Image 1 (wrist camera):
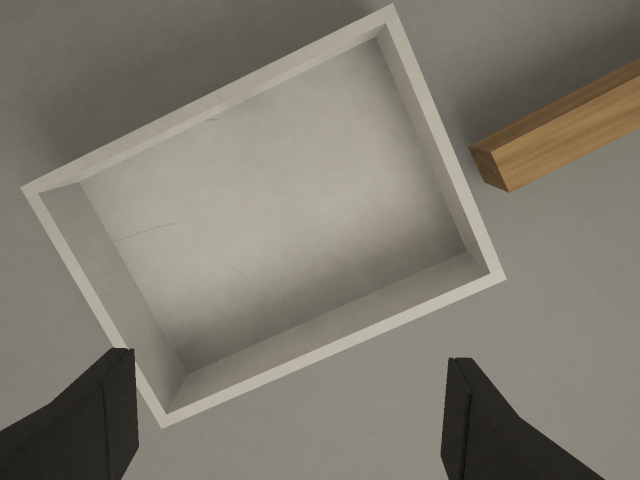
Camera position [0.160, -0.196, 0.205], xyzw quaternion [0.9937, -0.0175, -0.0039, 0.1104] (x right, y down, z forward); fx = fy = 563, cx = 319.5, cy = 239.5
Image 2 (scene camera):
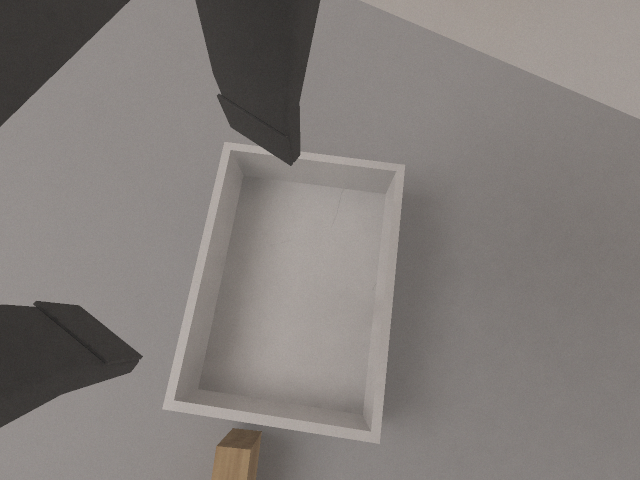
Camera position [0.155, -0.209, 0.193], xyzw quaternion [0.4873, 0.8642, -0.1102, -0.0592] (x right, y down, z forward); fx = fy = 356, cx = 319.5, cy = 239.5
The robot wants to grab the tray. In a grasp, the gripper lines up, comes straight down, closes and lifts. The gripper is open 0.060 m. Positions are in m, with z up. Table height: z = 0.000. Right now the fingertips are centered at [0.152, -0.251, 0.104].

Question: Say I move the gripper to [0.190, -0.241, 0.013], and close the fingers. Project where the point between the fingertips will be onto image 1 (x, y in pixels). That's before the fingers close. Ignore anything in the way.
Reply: [413, 241]

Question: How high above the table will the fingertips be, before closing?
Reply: 0.013 m

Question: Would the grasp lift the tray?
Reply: Yes

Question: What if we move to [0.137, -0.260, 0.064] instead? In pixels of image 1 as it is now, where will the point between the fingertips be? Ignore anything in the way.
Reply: [248, 358]

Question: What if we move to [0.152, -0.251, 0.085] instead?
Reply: [295, 360]

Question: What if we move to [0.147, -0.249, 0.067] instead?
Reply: [280, 325]

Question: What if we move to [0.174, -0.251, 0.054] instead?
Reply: [379, 311]
